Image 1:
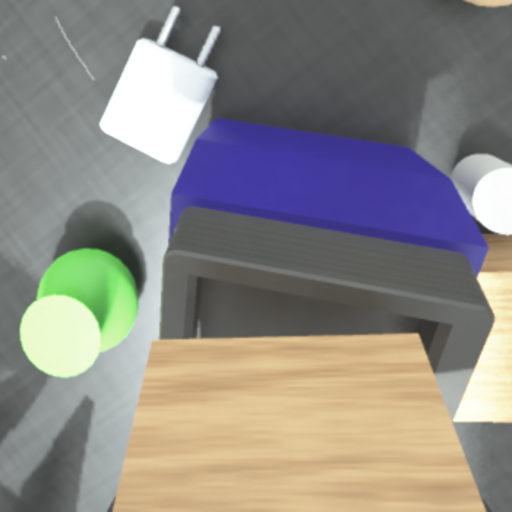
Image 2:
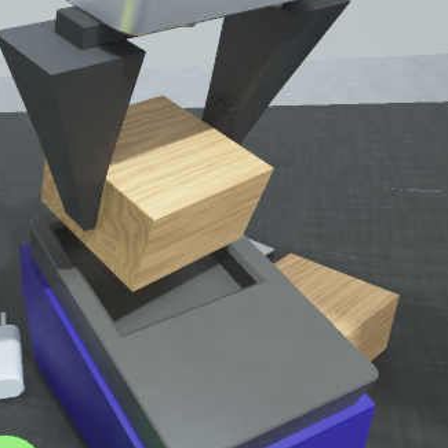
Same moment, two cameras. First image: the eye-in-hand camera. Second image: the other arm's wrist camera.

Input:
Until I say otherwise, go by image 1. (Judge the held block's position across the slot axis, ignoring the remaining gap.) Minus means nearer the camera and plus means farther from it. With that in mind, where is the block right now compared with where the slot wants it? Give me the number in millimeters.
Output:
-7.0 mm

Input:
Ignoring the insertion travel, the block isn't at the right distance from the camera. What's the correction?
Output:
Move it farther from the camera.

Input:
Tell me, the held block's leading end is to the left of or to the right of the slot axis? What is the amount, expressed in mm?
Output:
left, 2.0 mm

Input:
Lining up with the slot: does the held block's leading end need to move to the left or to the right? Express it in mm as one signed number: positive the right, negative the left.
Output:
2.0

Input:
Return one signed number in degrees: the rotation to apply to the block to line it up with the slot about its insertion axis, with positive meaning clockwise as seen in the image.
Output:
10

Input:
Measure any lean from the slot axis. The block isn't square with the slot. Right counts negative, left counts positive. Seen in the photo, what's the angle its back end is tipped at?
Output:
-6°
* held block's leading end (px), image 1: (288, 421)
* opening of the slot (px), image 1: (297, 387)
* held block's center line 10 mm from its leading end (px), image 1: (291, 474)
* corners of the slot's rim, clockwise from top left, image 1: (195, 282), (441, 329), (386, 480), (182, 434)
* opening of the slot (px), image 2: (151, 251)
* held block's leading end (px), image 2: (139, 219)
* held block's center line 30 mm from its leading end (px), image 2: (157, 153)
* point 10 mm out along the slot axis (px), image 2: (154, 233)
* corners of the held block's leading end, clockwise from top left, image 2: (40, 201), (145, 163), (241, 238), (132, 292)
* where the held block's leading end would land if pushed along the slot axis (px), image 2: (136, 242)
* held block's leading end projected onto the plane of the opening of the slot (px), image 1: (289, 367)
